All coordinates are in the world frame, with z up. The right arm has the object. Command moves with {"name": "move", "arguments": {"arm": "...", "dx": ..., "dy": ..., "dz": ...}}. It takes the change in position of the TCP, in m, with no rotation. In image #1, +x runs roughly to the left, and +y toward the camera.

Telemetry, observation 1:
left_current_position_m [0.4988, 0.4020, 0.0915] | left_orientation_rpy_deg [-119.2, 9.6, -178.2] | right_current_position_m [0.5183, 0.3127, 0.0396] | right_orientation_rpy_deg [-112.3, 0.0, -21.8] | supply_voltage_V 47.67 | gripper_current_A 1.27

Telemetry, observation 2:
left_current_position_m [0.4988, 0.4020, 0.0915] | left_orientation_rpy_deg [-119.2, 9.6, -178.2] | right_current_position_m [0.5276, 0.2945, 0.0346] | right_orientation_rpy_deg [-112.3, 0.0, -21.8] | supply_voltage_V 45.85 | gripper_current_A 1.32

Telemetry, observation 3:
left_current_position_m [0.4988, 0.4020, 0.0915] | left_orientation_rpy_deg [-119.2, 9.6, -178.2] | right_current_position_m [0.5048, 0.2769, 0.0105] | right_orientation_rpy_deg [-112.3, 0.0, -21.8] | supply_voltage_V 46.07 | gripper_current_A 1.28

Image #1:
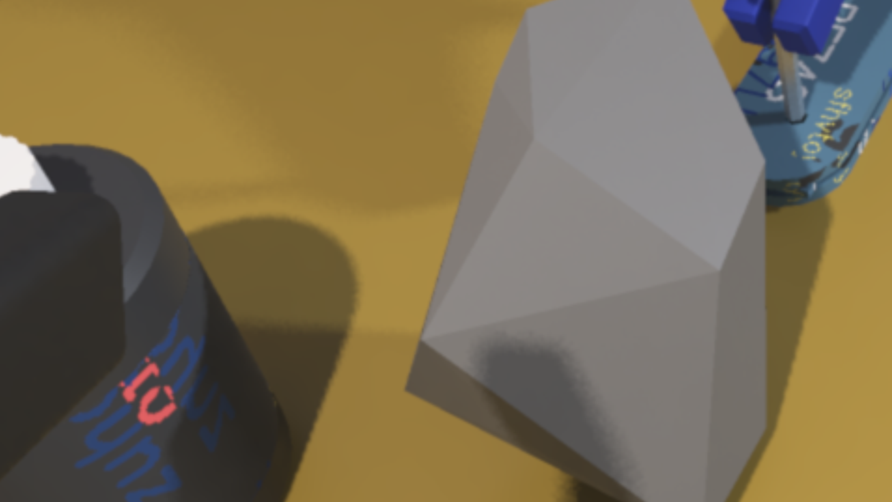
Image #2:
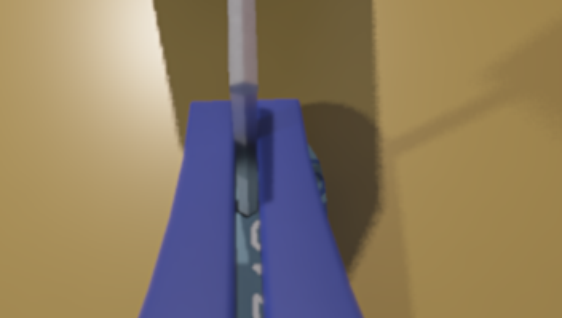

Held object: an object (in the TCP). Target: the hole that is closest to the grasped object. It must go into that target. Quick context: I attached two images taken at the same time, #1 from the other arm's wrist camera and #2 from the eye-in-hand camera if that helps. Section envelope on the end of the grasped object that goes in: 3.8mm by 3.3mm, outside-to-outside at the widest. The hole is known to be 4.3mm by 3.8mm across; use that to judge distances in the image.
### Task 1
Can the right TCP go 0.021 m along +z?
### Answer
{"name": "move", "arguments": {"arm": "right", "dx": 0.0000, "dy": 0.0000, "dz": 0.0210}}
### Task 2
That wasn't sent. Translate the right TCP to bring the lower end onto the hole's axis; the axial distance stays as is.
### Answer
{"name": "move", "arguments": {"arm": "right", "dx": -0.0002, "dy": 0.0001, "dz": 0.0000}}
